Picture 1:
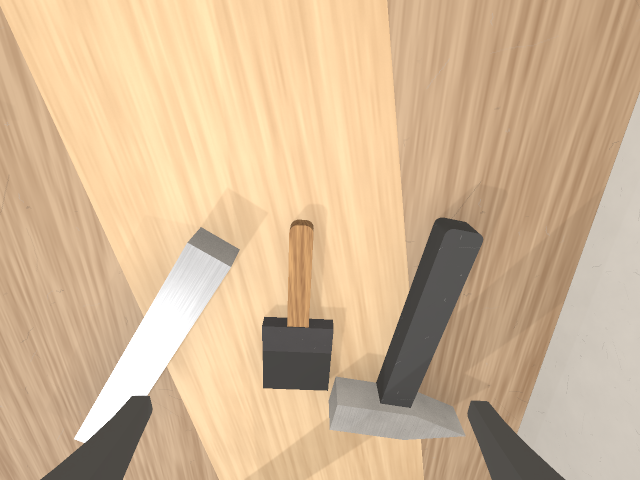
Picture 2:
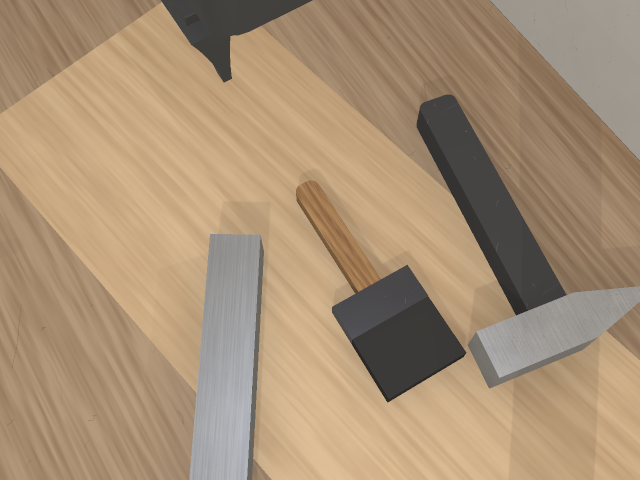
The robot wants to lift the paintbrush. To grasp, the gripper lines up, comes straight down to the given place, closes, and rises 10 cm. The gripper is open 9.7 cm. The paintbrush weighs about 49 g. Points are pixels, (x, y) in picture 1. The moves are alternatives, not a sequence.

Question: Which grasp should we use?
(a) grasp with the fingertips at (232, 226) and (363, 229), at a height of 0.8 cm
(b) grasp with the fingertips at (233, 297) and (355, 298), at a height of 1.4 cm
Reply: (a)

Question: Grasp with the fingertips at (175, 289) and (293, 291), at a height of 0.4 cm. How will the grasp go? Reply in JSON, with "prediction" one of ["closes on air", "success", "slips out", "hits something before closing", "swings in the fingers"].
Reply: {"prediction": "hits something before closing"}

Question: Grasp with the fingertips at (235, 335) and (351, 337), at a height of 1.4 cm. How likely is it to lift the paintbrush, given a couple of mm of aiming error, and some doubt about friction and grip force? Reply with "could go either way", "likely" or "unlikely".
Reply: could go either way
